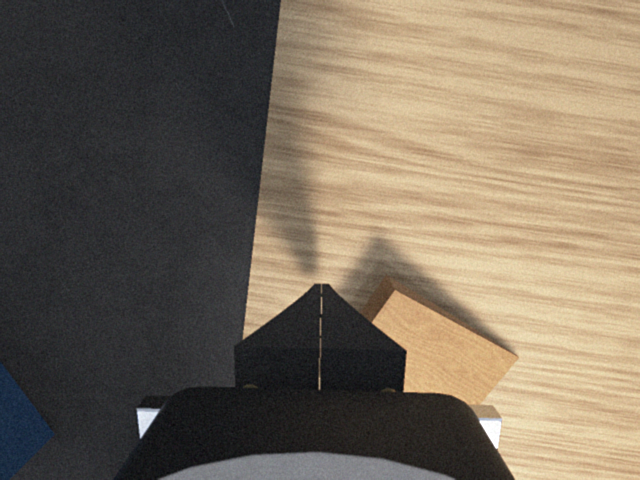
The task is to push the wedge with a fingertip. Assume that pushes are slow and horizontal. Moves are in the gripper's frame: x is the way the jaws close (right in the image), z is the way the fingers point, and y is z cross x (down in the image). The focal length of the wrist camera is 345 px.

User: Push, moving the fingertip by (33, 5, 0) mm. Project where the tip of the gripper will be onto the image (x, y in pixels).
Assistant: (388, 311)

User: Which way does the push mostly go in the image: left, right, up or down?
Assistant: right

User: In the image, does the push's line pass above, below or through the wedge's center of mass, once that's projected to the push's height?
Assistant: Above it

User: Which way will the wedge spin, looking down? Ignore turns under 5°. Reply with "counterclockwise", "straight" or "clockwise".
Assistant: clockwise
